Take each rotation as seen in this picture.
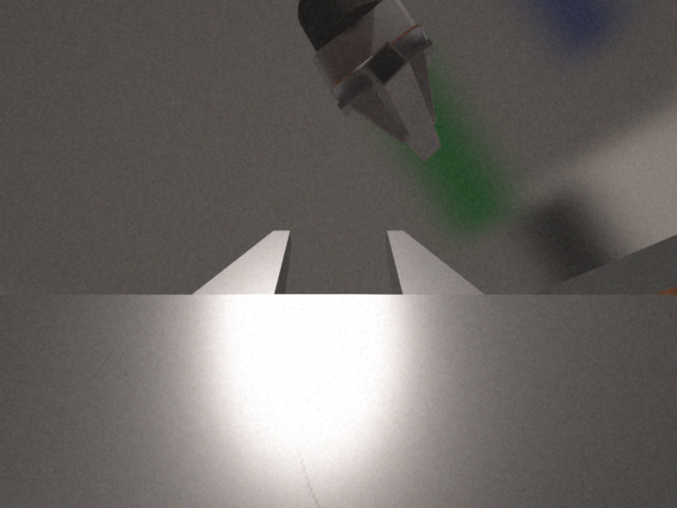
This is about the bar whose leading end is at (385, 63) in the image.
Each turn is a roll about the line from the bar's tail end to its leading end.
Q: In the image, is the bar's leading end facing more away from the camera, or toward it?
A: toward
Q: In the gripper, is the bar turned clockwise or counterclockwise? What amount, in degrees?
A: counterclockwise, 11.2°
